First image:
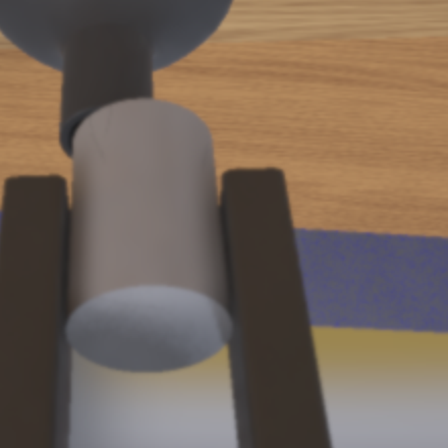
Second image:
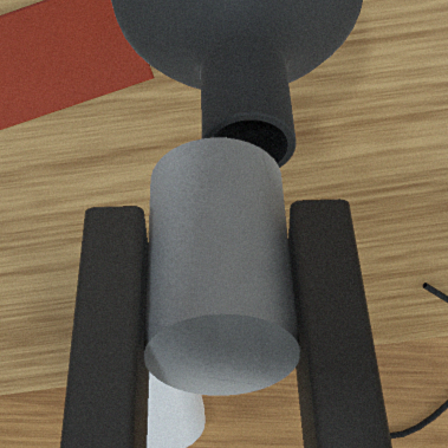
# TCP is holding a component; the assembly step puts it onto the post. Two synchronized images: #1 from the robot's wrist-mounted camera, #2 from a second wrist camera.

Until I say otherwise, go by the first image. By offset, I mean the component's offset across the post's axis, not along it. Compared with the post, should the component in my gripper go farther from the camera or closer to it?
It should go farther from the camera.
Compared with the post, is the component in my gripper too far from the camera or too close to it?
It's too close to the camera.
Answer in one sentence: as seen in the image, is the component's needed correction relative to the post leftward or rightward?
Its needed correction is leftward.
